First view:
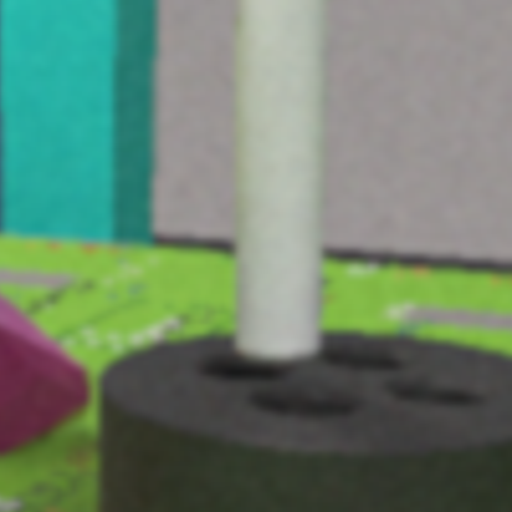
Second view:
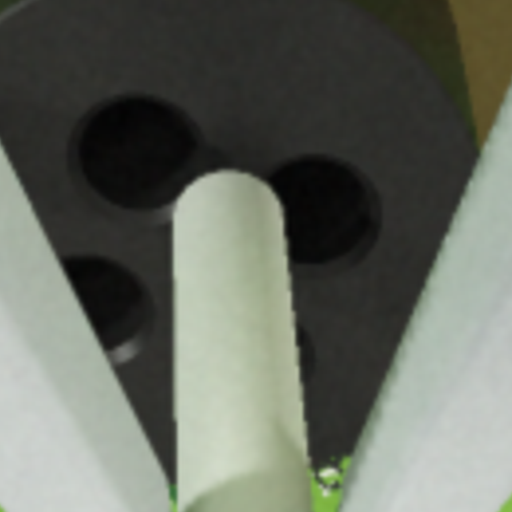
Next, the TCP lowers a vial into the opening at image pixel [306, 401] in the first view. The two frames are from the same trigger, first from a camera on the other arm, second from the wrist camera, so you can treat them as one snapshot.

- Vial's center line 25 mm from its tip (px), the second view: x=234, y=329
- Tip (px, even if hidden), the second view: x=227, y=217
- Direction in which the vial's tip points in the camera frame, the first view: [0.02, 0.95, 0.33]
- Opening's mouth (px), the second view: x=138, y=162
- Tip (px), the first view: x=277, y=351
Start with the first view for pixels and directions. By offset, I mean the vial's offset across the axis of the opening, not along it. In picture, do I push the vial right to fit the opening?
Yes
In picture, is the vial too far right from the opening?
No
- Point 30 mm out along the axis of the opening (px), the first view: x=317, y=209
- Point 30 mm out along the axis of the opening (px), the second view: x=122, y=292
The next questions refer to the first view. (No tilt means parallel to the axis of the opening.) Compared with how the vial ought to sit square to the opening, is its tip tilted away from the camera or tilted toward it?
Toward it
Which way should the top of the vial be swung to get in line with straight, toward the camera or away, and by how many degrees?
Toward the camera, 2°
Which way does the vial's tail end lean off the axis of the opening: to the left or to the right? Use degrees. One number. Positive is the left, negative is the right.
2
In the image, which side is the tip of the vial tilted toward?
Right
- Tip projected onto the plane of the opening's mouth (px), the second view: x=228, y=196
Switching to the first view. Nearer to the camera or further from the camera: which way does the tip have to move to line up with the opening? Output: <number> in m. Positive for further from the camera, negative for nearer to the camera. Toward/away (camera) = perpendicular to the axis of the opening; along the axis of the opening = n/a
-0.011
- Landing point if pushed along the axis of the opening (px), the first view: x=275, y=382
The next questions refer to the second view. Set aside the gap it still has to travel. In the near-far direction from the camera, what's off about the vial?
It's too far from the camera.
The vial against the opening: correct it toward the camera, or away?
toward the camera
